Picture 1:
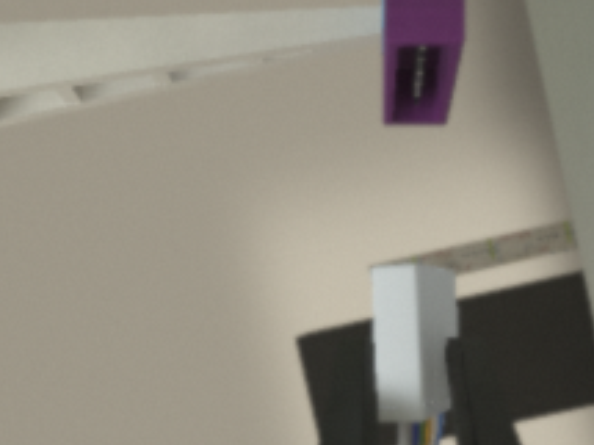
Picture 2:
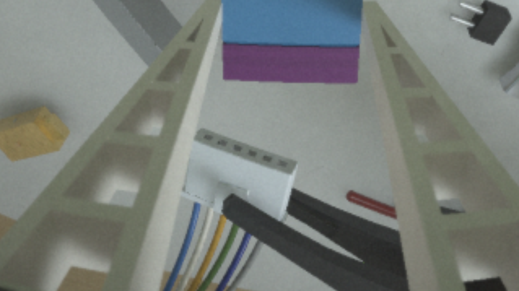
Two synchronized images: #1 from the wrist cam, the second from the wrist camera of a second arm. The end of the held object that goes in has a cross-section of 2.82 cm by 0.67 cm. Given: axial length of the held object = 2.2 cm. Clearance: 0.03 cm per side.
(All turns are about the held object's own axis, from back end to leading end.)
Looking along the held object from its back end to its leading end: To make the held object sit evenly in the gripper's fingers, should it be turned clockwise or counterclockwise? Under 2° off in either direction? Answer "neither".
clockwise
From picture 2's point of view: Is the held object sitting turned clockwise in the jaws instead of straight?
yes
